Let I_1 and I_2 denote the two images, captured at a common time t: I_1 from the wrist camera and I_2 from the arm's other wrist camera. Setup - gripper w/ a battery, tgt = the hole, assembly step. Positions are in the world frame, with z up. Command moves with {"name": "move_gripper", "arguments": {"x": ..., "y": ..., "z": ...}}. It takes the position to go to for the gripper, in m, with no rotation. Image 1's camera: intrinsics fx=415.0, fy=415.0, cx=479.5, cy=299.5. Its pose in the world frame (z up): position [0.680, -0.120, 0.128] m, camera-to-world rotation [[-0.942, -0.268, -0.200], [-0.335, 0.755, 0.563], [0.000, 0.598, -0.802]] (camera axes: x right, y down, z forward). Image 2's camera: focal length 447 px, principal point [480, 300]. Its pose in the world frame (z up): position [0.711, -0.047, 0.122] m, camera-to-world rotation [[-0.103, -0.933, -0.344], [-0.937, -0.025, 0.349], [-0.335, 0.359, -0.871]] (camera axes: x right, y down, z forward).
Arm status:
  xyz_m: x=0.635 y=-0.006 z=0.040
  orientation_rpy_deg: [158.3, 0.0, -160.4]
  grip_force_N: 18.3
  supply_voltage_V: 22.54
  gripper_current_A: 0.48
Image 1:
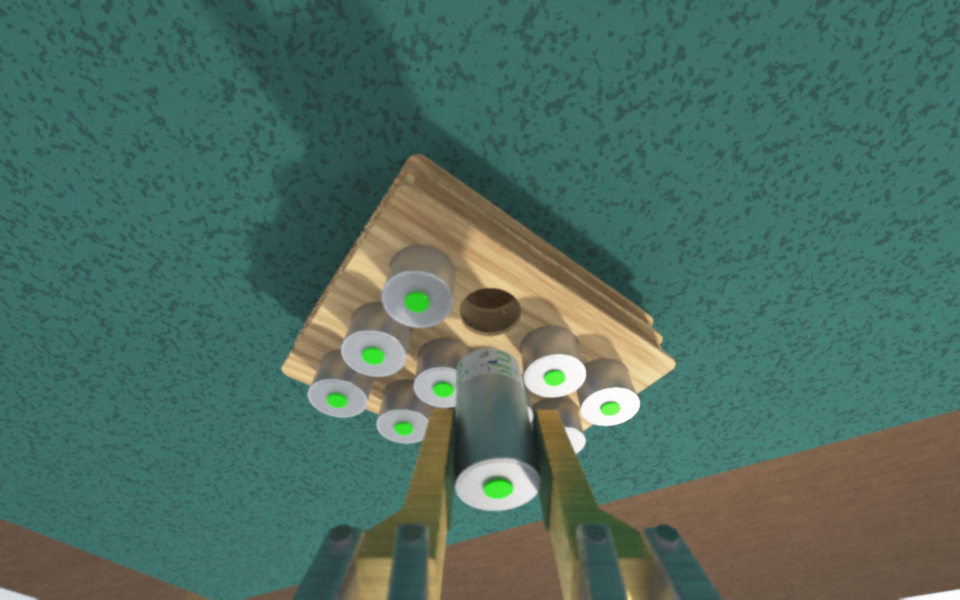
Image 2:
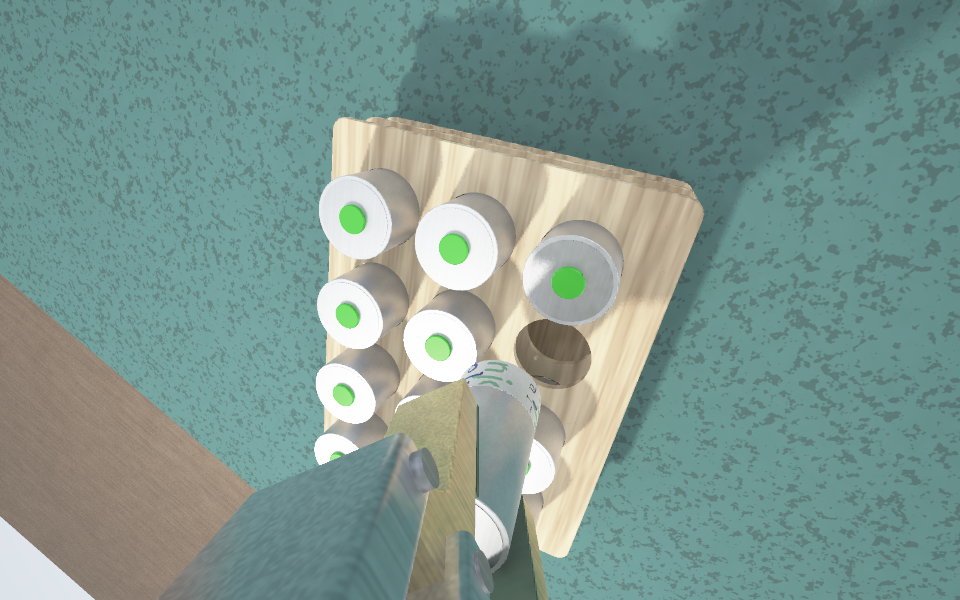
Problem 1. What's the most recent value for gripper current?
0.48 A
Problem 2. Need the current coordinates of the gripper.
x=0.635 y=-0.006 z=0.040
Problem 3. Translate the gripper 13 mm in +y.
{"name": "move_gripper", "arguments": {"x": 0.635, "y": 0.007, "z": 0.040}}
